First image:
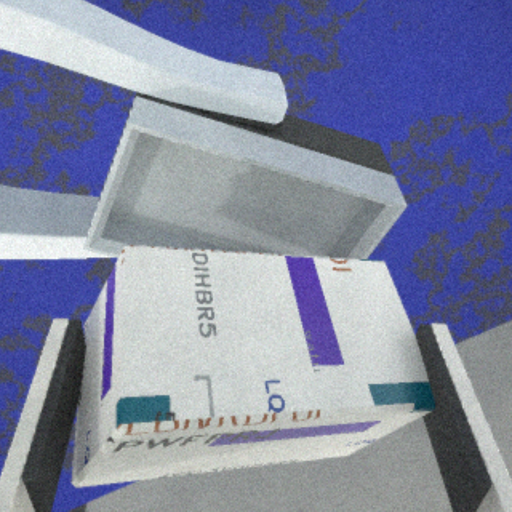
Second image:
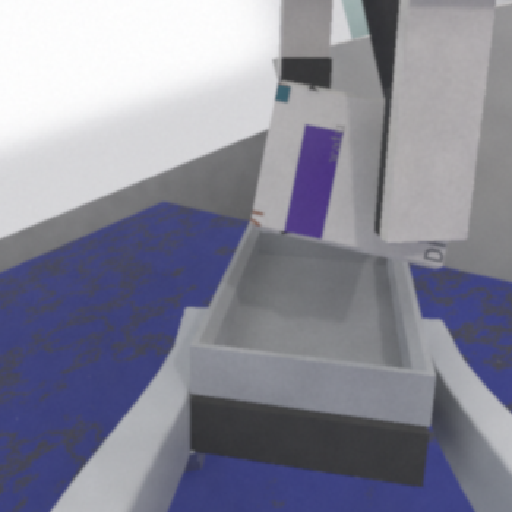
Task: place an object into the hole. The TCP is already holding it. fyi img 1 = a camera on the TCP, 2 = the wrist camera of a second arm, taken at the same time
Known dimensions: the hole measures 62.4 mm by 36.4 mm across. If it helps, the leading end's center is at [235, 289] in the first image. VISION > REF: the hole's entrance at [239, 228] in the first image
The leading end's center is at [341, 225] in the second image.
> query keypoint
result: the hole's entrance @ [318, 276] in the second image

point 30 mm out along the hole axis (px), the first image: [243, 360]
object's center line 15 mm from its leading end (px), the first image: [247, 367]
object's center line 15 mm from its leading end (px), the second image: [355, 161]
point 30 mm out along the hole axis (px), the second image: [325, 151]
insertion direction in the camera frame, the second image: [-0.02, 0.97, 0.24]
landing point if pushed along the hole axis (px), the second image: [338, 278]
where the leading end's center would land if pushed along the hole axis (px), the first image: [234, 241]

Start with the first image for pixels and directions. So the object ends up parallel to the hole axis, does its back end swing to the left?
yes

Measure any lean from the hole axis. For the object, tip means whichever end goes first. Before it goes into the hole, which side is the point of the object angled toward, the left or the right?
It's angled toward the left.

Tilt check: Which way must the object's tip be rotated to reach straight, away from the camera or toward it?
The tip must be rotated 12° away from the camera.

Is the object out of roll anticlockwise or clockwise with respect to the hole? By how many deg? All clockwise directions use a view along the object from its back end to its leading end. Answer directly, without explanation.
1° clockwise

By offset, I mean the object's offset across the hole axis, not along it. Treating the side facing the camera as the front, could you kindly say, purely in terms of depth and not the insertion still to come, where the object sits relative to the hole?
Behind it

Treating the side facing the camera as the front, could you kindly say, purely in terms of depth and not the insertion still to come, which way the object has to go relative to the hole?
Toward the front

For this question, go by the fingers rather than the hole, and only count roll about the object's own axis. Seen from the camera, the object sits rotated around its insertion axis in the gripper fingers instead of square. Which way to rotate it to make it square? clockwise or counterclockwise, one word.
counterclockwise
